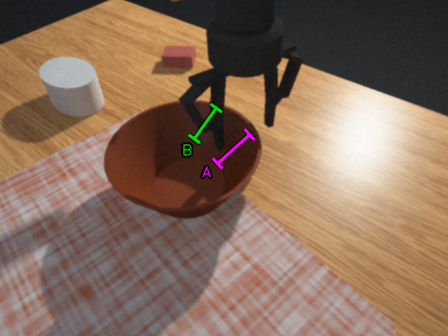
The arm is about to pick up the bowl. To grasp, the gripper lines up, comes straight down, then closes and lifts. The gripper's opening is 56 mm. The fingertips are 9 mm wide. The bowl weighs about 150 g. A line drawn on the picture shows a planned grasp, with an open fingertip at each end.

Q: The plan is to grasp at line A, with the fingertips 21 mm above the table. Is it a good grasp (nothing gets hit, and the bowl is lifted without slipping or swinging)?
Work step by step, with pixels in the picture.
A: Open fingertips: [217, 163] and [249, 134]
Way in: clear.
The fingers overlap it by 37 mm from their tips.
Width at the pads: 28 mm
Once gripped, the pads press on it about 25° from head-on.
Weight: about 150 g
Center of mass: [187, 170], 60 mm horizontally from the middle of where it's gripped
That's more twist than the pads can resist.
Answer: No.
